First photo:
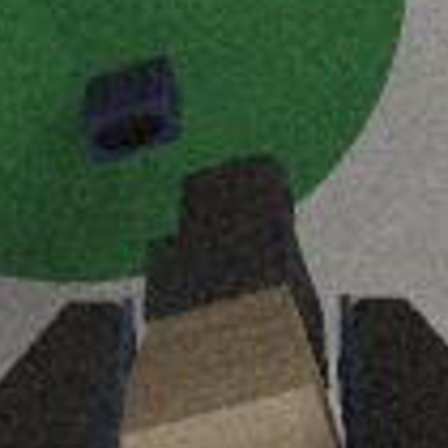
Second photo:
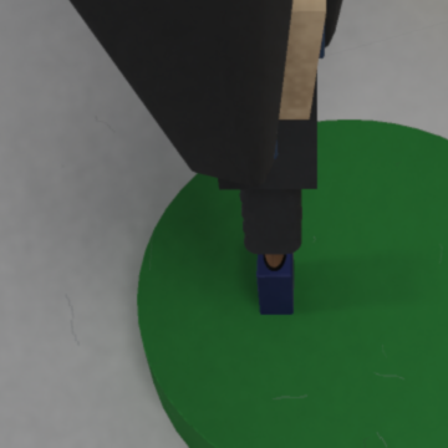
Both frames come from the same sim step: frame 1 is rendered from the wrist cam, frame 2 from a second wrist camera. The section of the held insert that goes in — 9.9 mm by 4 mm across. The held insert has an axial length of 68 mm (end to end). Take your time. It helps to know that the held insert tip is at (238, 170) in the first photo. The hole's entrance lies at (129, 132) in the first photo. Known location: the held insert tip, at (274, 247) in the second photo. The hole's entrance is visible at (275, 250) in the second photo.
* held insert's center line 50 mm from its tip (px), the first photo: (237, 381)
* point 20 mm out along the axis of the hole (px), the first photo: (121, 194)
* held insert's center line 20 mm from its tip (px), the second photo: (271, 182)
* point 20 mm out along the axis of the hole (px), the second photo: (271, 196)
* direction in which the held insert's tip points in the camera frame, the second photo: [-0.01, 0.73, 0.69]
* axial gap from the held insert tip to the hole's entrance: 26.2 mm
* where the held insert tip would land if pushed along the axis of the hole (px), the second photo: (279, 318)
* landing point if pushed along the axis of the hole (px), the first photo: (237, 90)

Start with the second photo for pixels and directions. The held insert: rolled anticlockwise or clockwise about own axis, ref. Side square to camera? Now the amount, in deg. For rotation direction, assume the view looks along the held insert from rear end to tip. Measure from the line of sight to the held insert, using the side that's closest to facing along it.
clockwise, 4°

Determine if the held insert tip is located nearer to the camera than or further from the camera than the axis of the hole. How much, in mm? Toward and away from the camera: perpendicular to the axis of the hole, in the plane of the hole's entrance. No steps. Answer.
nearer, 18.3 mm

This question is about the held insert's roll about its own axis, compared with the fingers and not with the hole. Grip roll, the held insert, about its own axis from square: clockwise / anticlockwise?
anticlockwise

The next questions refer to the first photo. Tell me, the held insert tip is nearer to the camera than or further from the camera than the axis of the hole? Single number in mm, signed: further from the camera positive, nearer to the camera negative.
-8.4

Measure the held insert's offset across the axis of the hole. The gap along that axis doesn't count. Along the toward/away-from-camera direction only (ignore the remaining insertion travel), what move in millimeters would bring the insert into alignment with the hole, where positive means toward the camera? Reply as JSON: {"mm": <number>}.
{"mm": -8.4}
